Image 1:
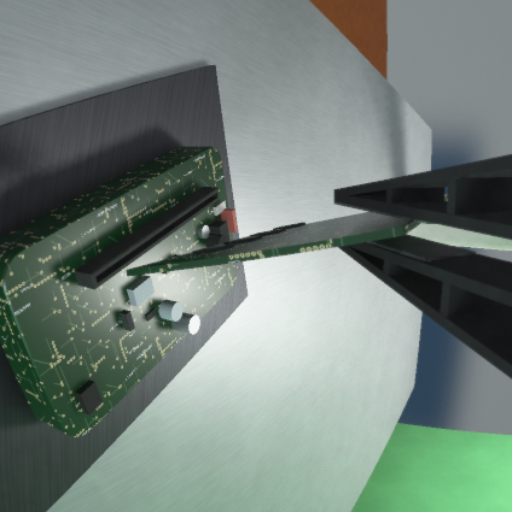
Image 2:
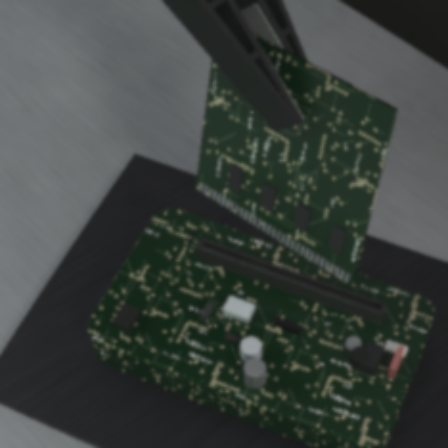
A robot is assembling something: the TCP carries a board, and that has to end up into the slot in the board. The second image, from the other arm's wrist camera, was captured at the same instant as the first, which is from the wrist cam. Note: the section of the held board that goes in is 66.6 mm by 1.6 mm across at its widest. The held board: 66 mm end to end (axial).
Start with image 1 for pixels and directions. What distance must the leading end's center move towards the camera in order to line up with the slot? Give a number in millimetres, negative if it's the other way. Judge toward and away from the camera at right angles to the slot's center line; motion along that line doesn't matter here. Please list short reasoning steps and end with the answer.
Image 1: leading end at [207, 250], slot at [165, 231]
Image 2: leading end at [271, 234], slot at [290, 275]
Let g be the gap along the axis, d the offset away from image 1's camera, and s the offset downward in image 1
s ≈ 4.3 mm
In image 1 it looks 12.5 mm out along the axis: 0.8 g + 0.6 d - 0.01 s = 12.5
In image 2 it looks 12.9 mm out along the axis: 0.58 g - 0.61 d - 0.54 s = 12.9
Solving: g = 20.1 mm, d = -5.9 mm
Answer: -5.9

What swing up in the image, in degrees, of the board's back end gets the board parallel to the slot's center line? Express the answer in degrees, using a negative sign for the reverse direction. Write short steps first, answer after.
Leading end at [207, 250]
50 mm back along its center line: [370, 221]
If it were straight, that would be at [377, 268]
The difference has a component of 45.7 px up in the image
At about 4.04 px/mm, that's 45.7 / 4.04 = 11.3 mm
Its back end leans asin(11.3 / 50) = 13° that way, so its leading end points down in the image
Answer: -13

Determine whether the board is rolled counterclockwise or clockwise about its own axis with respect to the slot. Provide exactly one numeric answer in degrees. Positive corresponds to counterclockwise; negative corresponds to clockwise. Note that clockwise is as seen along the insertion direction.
-17

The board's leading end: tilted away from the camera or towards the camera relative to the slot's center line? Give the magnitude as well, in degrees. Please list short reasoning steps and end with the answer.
If it were straight, the board would be seen about 58° from end-on
It's seen about 53° from end-on
Its back end leans 58 - 53 = 5° towards the camera, so its leading end points away from the camera
Answer: Away, 5°
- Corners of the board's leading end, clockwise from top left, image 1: [128, 268], [260, 232], [261, 236], [130, 275]
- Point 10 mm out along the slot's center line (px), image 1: [191, 234]
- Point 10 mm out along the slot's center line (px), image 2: [291, 258]
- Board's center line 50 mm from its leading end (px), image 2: [294, 107]
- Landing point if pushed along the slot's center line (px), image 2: [269, 270]
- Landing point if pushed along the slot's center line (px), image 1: [153, 243]
